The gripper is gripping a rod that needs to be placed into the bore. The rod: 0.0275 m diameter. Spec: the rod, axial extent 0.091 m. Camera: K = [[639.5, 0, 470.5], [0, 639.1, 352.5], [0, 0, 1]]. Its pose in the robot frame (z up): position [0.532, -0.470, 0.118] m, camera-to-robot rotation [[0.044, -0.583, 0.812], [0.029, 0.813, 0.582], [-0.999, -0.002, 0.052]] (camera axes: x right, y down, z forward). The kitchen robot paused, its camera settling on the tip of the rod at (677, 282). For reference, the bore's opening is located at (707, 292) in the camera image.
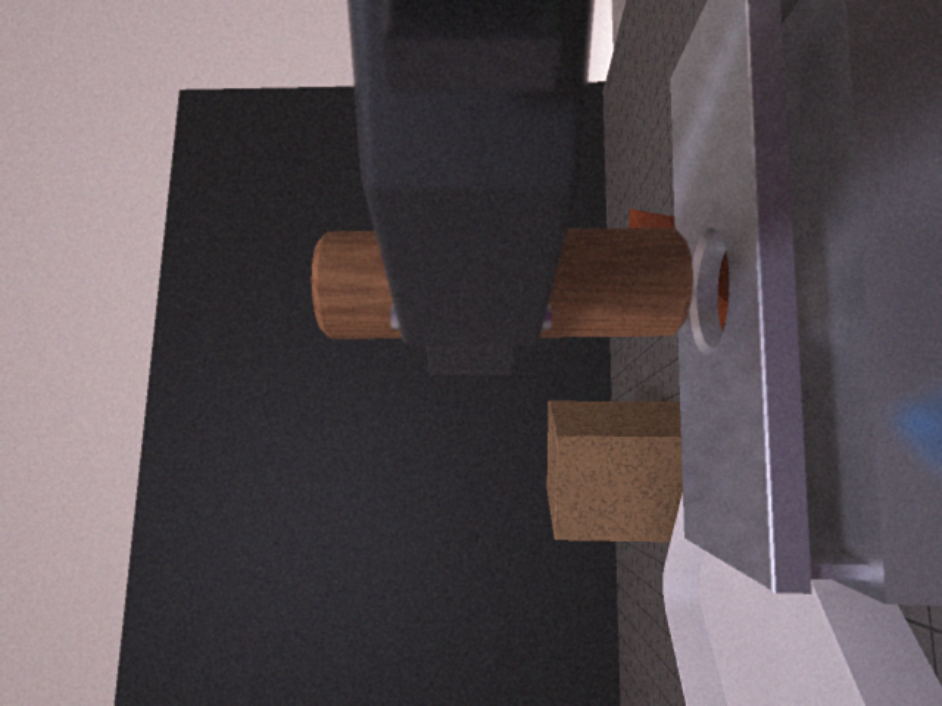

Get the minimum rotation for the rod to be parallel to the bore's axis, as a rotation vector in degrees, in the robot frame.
[-1, 2, 0]
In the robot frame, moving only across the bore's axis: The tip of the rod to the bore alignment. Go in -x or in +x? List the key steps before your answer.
Move down in the image ≈ 2.5 mm, along [-0.50, 0.87, 0.00]
Move away from the camera ≈ 3.6 mm, along [0.87, 0.50, 0.00]
x: 2.5 × -0.5 + 3.6 × 0.87 = 1.9 mm
=> +x
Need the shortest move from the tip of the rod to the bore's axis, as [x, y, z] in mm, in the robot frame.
[1.9, 3.9, 0.0]
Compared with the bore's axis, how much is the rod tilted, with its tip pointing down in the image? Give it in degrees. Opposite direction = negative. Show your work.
Tip at (677, 282)
50 mm back along its center line: (482, 284)
If it were straight, that would be at (482, 283)
The difference has a component of 1.2 px down in the image
At about 3.9 px/mm, that's 1.2 / 3.9 = 0.3 mm
Its rear end leans asin(0.3 / 50) = 0° that way
=> 0
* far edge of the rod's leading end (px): (664, 282)
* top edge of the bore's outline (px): (709, 234)
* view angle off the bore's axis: 73°
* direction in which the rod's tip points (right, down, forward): [1.00, -0.01, -0.02]
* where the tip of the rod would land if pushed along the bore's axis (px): (712, 282)
